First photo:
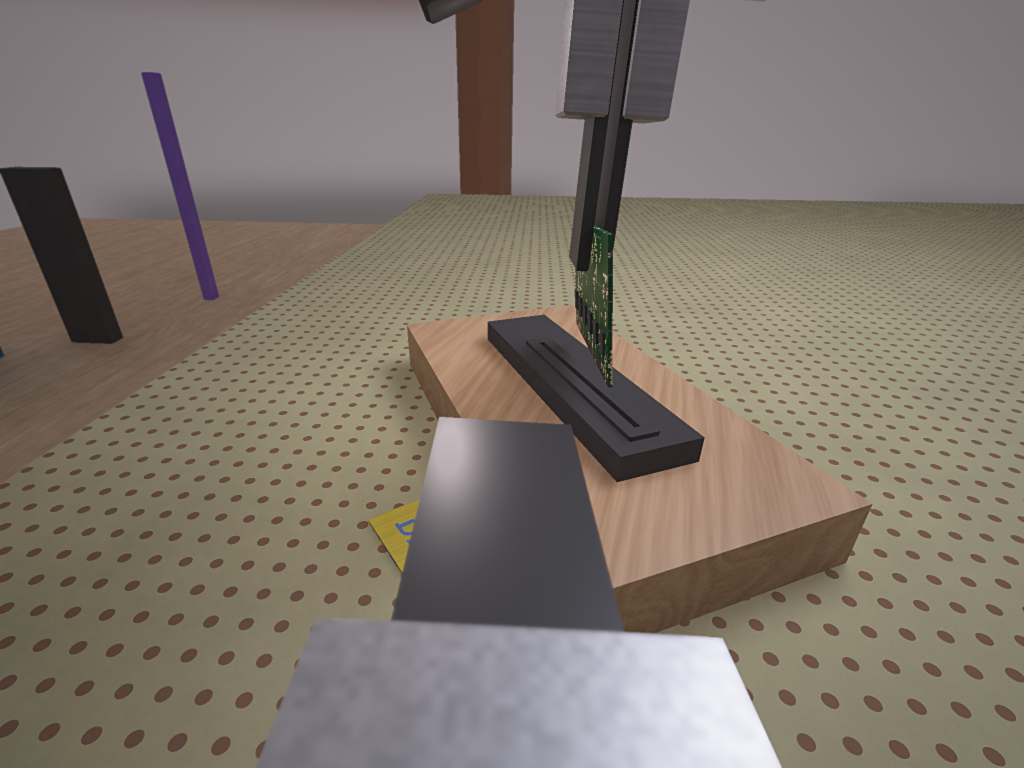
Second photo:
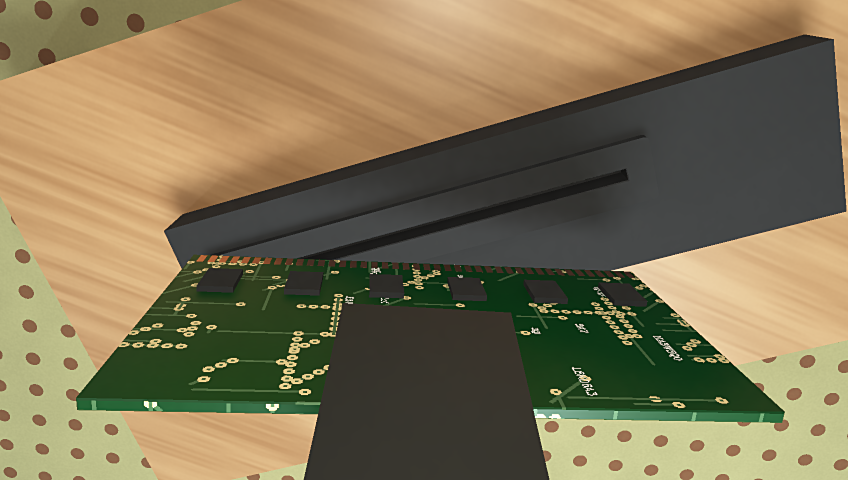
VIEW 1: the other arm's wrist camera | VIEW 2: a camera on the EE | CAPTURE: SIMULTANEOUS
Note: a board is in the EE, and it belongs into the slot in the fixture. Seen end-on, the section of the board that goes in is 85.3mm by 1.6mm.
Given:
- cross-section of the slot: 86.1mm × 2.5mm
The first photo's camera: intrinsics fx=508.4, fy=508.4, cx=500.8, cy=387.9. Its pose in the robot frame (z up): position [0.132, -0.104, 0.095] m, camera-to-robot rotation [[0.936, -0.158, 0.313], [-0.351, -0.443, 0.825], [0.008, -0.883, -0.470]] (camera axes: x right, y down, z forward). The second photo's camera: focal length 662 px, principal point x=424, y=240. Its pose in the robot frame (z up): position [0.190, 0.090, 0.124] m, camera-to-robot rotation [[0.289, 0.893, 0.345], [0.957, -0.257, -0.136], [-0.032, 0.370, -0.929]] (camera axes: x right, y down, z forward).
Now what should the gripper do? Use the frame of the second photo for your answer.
Tilt the board's back end 6° to the left and 5° further from the camera, pivoting on its leading end. Roll it 21° anticlockwise, as seen from its back end. Move the board 0.5 mm to the right and 2.7 mm nearer to the camera. Then guide it straight in.
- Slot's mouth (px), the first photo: x=582, y=377
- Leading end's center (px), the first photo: x=591, y=350
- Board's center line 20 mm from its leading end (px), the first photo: x=590, y=304
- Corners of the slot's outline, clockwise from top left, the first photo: x=540, y=343, x=544, y=342, x=638, y=424, x=632, y=425
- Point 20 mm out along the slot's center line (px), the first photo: x=585, y=335
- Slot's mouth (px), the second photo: x=424, y=229
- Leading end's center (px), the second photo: x=418, y=266
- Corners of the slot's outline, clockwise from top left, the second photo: x=241, y=273, x=620, y=170, x=622, y=181, x=245, y=283
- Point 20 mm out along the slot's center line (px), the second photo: x=421, y=268
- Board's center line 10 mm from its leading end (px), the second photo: x=422, y=285
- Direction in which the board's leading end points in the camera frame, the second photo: [-0.07, -0.29, 0.95]
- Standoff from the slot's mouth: 13.5 mm
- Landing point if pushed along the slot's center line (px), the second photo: x=421, y=241
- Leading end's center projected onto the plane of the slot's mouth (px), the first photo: x=588, y=378
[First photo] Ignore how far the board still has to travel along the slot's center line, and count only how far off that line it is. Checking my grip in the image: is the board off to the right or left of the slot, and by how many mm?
Right, 2.8 mm
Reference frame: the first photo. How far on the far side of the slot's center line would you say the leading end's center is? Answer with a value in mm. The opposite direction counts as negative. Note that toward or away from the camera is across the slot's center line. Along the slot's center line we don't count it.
-0.1
